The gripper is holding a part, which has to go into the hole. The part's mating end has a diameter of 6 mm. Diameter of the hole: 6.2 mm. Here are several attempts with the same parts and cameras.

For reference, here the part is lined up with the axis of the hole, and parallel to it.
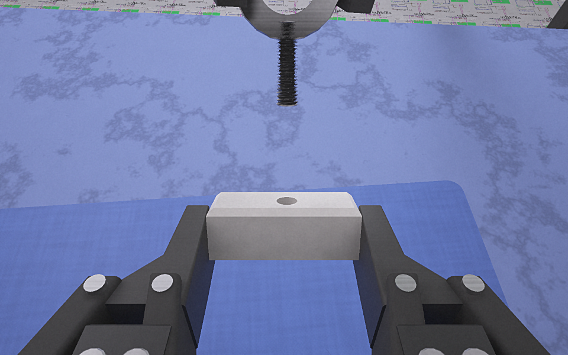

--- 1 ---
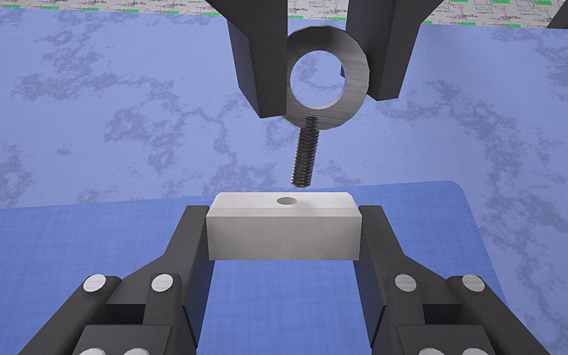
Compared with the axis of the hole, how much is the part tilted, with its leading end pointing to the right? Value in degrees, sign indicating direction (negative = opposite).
-8

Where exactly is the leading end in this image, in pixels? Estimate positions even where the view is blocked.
(300, 184)

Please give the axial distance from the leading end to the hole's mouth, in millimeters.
5.4

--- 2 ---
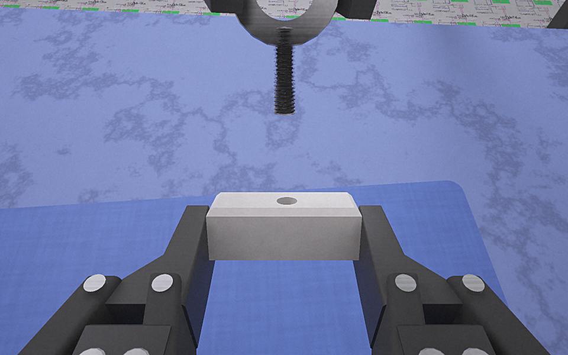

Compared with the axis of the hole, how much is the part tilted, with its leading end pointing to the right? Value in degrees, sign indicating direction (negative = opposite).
0

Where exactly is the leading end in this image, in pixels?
(284, 113)

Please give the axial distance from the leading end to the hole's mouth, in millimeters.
26.3

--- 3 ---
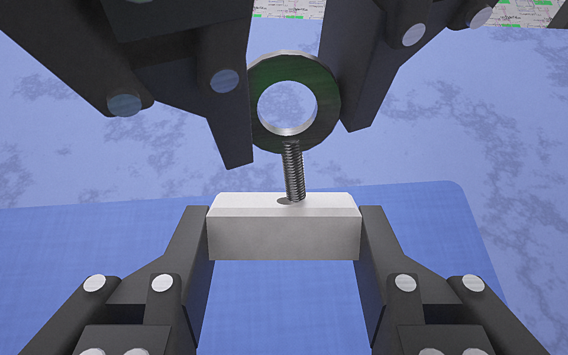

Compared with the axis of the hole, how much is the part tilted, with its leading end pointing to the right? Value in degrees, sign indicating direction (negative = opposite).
+5

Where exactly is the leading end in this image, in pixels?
(296, 196)

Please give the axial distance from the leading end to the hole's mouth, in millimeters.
1.1

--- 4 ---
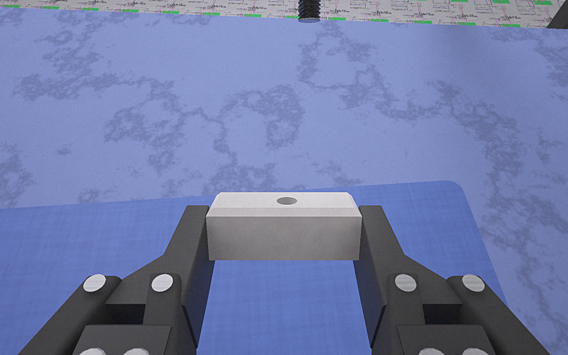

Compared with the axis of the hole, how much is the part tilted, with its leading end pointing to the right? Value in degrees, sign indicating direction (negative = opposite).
0

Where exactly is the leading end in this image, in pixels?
(309, 21)

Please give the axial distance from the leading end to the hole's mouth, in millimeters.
49.3

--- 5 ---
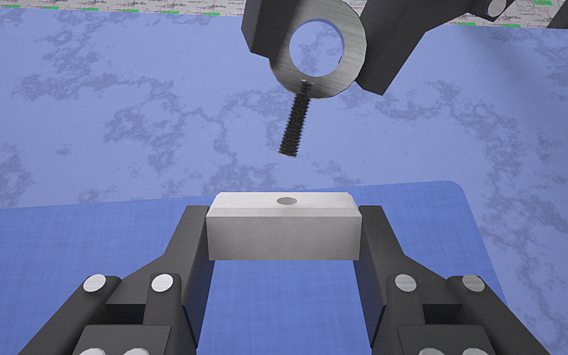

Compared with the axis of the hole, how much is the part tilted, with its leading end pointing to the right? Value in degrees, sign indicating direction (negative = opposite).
-15

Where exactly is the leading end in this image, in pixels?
(286, 154)

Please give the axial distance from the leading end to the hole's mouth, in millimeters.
14.1
